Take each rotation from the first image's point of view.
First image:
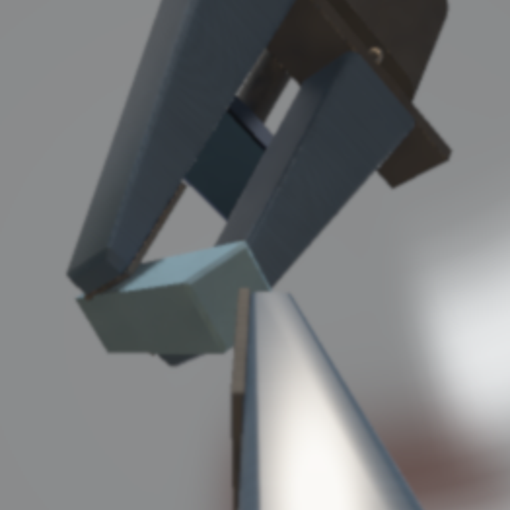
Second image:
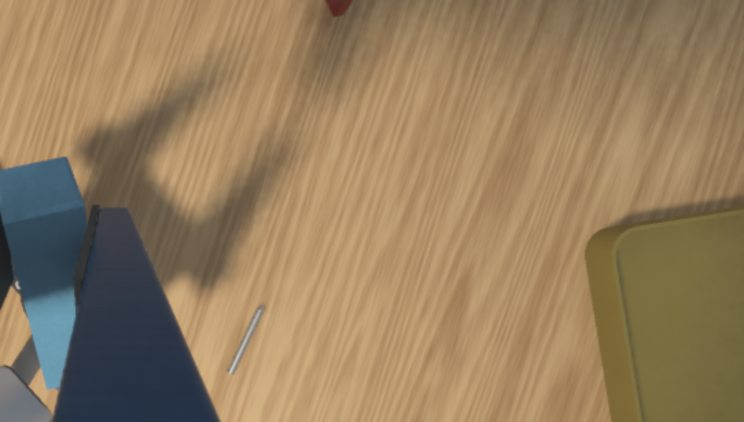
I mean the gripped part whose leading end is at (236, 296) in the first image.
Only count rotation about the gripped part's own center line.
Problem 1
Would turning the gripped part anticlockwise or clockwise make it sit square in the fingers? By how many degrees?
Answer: 19 deg anticlockwise
